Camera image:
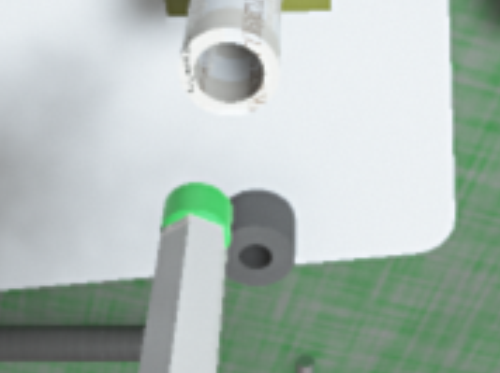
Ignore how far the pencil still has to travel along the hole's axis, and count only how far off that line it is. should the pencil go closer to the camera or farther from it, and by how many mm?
closer to the camera, 8 mm
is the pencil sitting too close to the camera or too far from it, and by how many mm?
too far from the camera, 8 mm
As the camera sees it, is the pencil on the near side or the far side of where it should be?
the far side
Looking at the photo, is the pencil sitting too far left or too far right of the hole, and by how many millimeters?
Too far left, 3 mm
